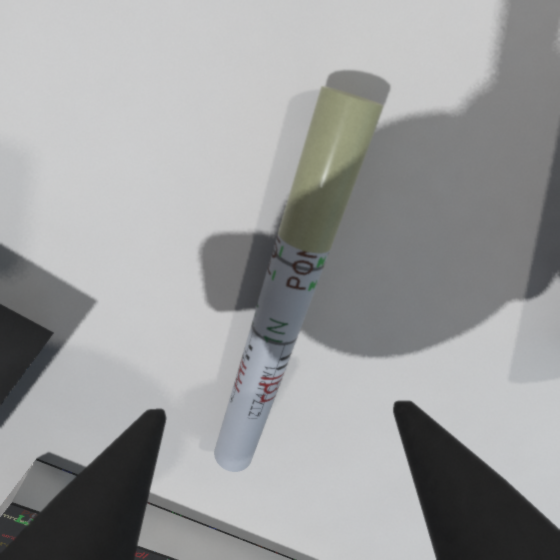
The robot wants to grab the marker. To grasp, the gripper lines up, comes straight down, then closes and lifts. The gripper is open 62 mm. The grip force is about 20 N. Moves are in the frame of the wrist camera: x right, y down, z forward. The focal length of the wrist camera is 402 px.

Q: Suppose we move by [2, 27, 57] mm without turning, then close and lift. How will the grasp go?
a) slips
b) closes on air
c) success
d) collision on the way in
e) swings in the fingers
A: c
